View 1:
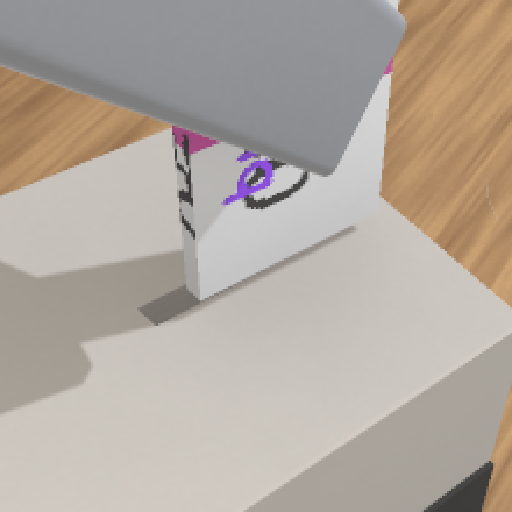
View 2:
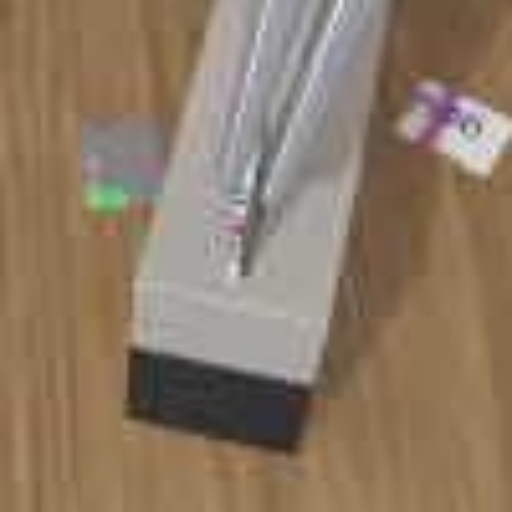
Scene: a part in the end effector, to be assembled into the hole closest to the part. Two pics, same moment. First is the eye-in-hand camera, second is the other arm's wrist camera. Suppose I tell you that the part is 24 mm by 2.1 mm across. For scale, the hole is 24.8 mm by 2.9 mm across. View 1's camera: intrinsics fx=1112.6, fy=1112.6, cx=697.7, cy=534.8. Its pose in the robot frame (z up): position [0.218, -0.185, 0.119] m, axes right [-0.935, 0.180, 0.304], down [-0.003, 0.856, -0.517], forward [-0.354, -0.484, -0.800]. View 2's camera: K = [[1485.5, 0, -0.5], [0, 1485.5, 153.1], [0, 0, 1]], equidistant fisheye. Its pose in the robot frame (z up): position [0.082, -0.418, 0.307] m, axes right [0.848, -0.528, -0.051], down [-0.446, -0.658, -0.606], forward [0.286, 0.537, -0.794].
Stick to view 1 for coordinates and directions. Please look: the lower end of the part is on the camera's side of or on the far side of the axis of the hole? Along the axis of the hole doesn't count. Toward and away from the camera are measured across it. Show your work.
View 1: leading end at [287, 249], hole at [245, 266]
View 2: leading end at [242, 240], hole at [253, 233]
Let g be the gap along the axis, d the offset away from view 1's camera, and s the offset to the right in view 1
s ≈ 4.3 mm
In view 1 it looks 2.1 mm out along the axis: 0.69 g + 0.72 d - 0.02 s = 2.1
In view 2 it looks -2.1 mm out along the axis: 0.57 g - 0.57 d - 0.59 s = -2.1
Solving: g = 1.9 mm, d = 1.2 mm
Answer: far side
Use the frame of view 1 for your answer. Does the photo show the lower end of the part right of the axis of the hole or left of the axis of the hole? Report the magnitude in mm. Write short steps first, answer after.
Leading end at [287, 249], hole at [245, 266]
Gap along the axis ≈ 1.9 mm
Pushed straight in, it lands at [287, 262]
Its miss has a component of 42.1 px right
Scale that way ≈ 9.74 px/mm
Offset = 42.1 / 9.74 = 4.3 mm
Answer: right, 4.3 mm
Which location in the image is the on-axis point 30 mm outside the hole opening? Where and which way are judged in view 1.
[238, 24]
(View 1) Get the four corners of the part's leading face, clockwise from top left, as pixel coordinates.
[186, 289], [365, 202], [377, 213], [200, 302]
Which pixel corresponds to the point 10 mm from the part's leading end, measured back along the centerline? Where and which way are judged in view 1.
[288, 179]
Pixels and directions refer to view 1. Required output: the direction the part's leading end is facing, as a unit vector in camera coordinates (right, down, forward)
[-0.30, 0.52, 0.80]
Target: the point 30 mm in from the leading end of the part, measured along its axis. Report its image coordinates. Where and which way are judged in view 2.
[253, 162]
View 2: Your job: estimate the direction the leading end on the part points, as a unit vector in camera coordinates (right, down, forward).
[0.05, 0.61, 0.79]
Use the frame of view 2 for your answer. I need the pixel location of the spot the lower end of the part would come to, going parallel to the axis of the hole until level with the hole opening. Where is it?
[242, 245]
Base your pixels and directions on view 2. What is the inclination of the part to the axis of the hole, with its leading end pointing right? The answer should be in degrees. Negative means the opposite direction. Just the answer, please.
0
